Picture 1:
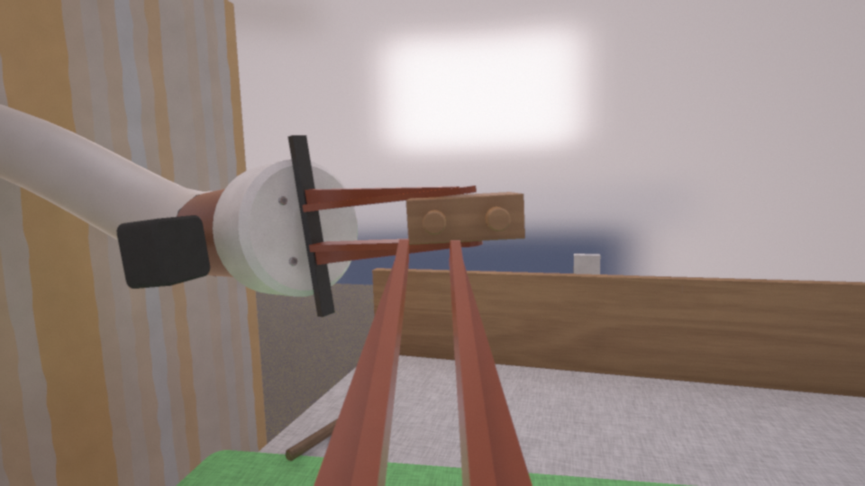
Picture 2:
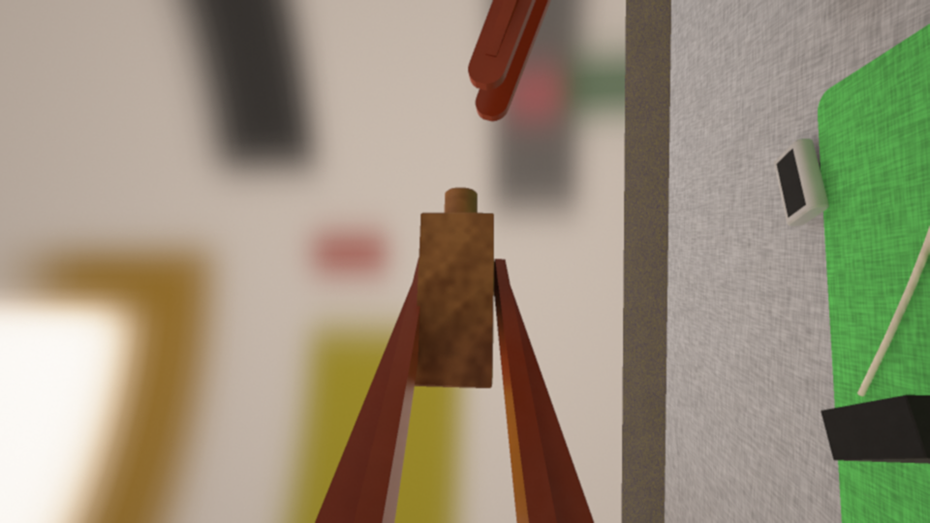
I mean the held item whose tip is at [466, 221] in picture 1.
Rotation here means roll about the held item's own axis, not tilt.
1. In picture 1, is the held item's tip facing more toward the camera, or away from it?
toward
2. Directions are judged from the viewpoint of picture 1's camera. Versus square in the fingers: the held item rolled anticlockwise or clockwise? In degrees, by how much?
4° clockwise
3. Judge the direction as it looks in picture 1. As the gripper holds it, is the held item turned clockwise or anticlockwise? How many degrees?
4° clockwise
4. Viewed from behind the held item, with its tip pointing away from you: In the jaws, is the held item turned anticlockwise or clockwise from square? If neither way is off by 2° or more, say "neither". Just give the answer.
anticlockwise
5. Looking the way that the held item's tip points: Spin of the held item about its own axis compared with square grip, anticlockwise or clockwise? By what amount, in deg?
4° anticlockwise
